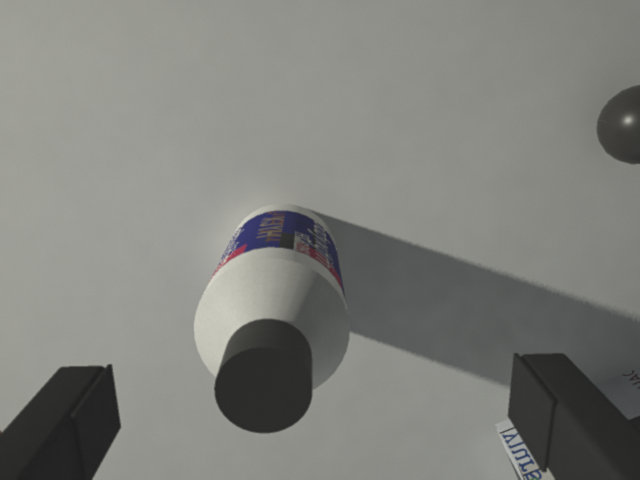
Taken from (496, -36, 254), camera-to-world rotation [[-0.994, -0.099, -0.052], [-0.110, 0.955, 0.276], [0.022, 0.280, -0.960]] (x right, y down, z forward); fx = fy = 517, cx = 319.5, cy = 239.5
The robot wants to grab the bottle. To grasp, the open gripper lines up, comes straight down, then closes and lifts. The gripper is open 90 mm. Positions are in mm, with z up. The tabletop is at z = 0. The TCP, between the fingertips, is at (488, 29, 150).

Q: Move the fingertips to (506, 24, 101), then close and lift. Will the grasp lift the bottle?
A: No

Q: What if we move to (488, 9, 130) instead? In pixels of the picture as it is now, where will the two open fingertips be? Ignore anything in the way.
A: (144, 279) and (498, 271)

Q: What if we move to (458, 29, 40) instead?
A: (275, 257) and (482, 253)

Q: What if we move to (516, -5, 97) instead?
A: (84, 189) and (379, 183)

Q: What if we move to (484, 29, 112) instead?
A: (175, 324) and (475, 316)

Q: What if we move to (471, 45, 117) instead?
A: (214, 382) and (514, 374)

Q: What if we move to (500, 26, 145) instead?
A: (72, 367) and (456, 357)

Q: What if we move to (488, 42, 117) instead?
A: (156, 371) and (460, 362)

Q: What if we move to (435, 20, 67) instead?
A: (334, 262) and (569, 256)
